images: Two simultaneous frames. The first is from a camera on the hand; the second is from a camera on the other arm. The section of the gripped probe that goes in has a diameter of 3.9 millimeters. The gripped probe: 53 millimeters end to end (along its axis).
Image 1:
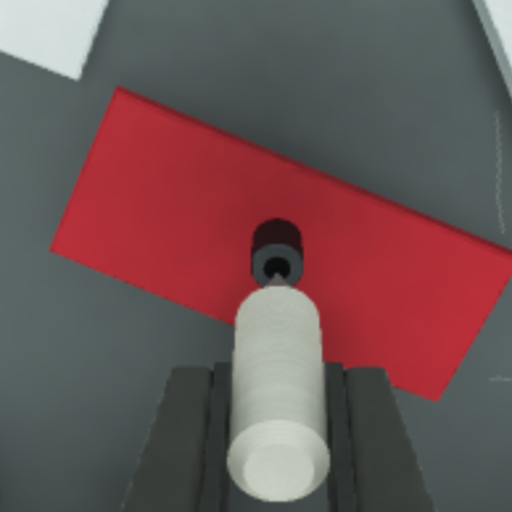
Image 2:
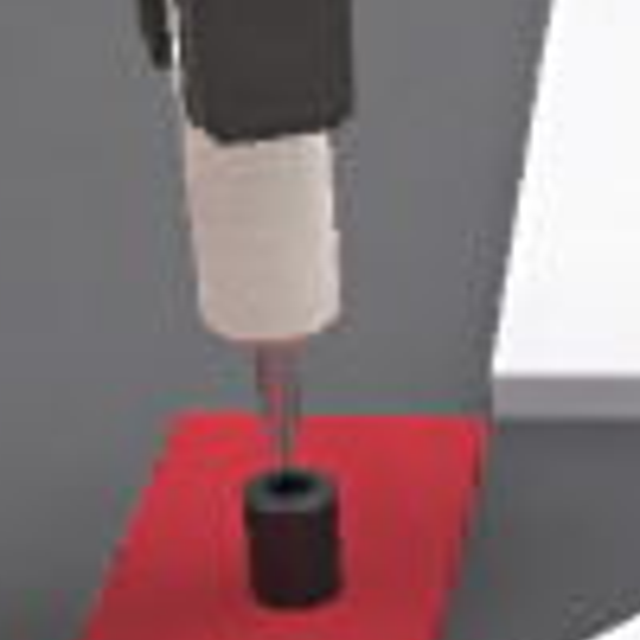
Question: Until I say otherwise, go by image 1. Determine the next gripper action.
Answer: It's lined up and straight, so guide it straight in.
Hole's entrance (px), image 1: (277, 268)
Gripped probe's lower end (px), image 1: (277, 274)
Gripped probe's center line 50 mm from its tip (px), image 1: (278, 455)
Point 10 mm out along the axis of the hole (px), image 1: (276, 297)
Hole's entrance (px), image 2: (288, 486)
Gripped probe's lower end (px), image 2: (285, 469)
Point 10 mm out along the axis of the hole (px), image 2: (279, 388)
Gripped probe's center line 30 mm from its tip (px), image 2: (257, 163)
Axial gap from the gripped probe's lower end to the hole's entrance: 2 mm
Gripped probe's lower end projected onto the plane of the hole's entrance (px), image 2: (287, 486)
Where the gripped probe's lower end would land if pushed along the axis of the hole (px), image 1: (277, 269)
